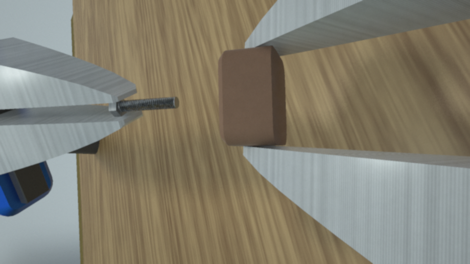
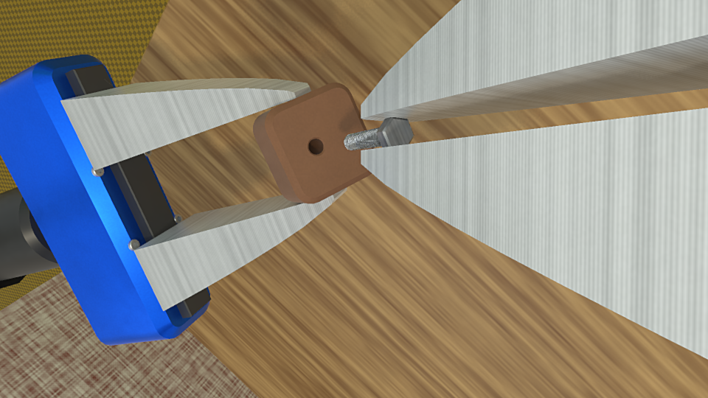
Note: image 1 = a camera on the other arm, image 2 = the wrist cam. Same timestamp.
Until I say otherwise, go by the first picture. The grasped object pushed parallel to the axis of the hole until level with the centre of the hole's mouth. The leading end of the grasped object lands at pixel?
(229, 98)

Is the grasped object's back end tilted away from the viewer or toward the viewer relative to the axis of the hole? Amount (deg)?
0°

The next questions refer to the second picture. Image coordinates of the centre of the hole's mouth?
(316, 146)

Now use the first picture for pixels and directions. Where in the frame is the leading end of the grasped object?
(176, 102)

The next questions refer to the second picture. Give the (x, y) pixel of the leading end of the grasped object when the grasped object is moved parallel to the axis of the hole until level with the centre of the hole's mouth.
(324, 147)

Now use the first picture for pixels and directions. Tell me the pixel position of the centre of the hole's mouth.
(227, 101)

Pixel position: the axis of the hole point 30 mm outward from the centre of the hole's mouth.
(157, 106)

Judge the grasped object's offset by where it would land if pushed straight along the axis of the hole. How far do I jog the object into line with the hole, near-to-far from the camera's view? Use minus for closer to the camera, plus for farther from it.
-2.7 mm

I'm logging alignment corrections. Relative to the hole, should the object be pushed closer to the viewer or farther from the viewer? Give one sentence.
It should be pushed closer to the viewer.

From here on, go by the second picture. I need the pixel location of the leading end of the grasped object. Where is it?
(351, 142)

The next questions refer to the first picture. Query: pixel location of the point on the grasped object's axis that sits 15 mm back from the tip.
(144, 104)

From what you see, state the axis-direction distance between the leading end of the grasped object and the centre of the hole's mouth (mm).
22.5

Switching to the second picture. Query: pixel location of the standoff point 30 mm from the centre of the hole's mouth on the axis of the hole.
(352, 139)

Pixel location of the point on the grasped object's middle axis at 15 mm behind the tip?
(373, 138)

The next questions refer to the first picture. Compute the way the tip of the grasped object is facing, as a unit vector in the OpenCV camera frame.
[0.96, -0.04, -0.28]
